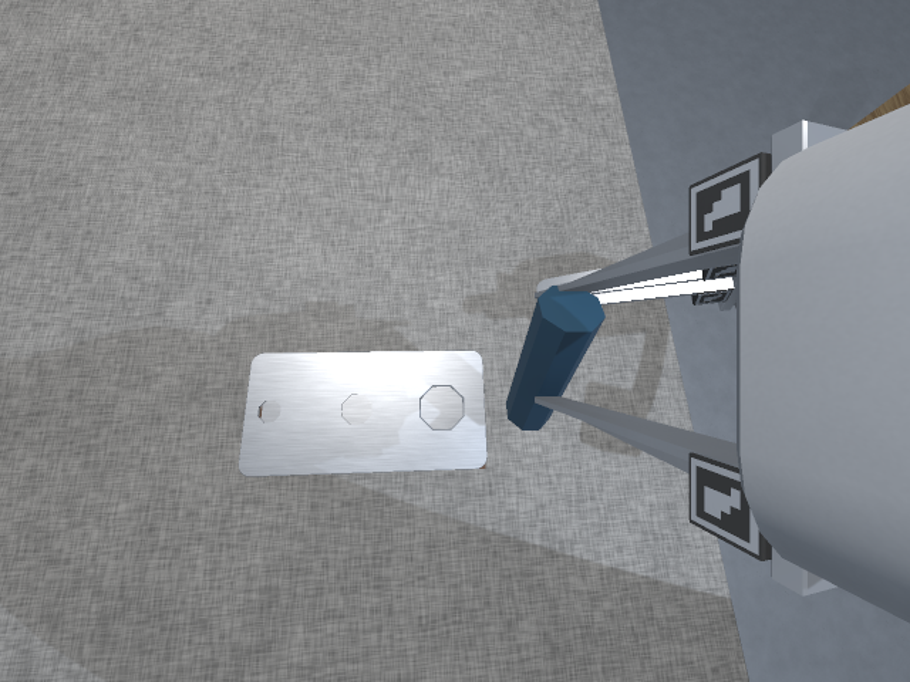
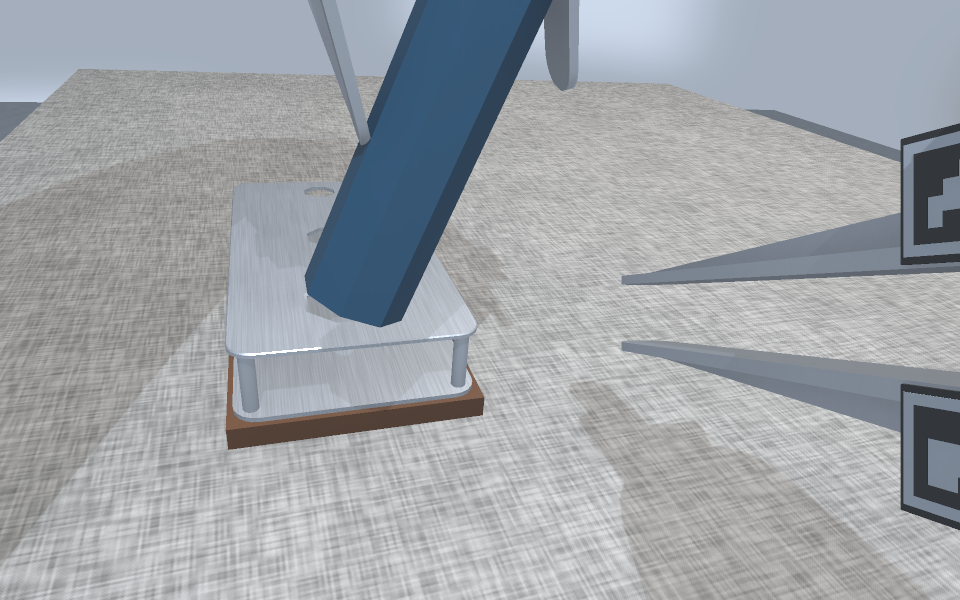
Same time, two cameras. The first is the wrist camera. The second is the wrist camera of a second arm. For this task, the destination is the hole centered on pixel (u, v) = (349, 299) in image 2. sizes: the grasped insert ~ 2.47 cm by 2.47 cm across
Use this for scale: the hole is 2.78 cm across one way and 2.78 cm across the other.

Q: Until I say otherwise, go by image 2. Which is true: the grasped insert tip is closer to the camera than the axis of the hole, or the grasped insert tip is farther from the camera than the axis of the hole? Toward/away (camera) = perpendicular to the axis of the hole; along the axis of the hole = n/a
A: closer
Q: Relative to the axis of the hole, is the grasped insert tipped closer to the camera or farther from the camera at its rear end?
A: farther
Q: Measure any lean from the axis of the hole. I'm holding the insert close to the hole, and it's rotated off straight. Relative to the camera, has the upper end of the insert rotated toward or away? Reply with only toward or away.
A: away
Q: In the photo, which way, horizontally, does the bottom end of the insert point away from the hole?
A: Left
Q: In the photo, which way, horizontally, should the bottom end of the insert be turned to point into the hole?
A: Right
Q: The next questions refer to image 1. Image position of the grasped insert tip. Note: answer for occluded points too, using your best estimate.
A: [527, 410]
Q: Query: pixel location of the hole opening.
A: [441, 407]
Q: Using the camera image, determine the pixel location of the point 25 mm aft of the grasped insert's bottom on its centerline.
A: [536, 389]
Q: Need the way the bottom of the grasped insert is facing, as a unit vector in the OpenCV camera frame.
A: [-0.03, 0.61, 0.79]
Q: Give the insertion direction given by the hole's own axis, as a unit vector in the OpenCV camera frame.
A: [-0.06, 0.26, 0.96]
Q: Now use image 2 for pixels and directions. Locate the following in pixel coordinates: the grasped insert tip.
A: [353, 298]
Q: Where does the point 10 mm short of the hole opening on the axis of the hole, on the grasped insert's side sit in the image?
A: [349, 272]
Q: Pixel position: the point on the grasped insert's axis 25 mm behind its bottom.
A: [391, 210]
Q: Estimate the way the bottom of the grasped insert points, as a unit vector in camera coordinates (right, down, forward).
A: [-0.43, 0.85, 0.31]
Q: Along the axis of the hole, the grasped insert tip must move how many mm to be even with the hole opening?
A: 27.4 mm
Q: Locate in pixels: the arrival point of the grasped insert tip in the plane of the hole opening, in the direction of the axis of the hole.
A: [354, 386]
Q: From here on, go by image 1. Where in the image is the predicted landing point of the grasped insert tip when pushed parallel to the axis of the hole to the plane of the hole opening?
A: [517, 413]
